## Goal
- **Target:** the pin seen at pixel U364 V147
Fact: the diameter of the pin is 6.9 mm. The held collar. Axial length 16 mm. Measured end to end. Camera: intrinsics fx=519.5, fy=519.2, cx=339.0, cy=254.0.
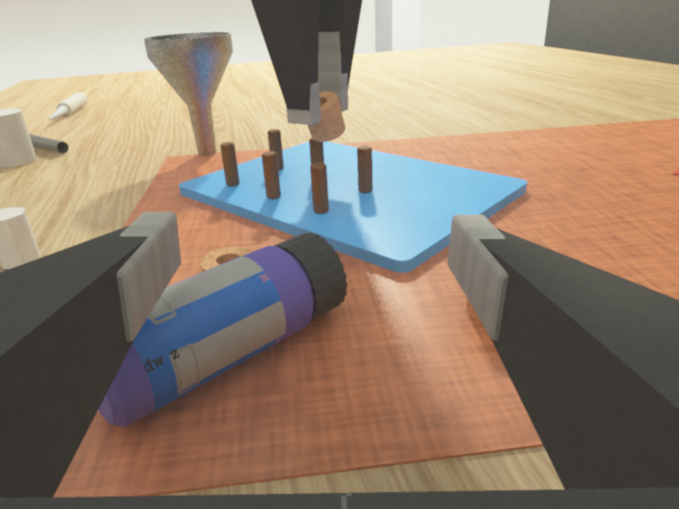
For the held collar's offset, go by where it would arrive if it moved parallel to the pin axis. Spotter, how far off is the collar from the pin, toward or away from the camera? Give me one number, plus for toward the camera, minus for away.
-18.7 mm
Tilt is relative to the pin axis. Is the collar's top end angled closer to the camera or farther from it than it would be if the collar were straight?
It's angled closer to the camera.
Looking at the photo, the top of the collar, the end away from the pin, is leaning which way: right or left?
left
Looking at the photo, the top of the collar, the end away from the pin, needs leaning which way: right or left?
right
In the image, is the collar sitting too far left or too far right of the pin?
Left
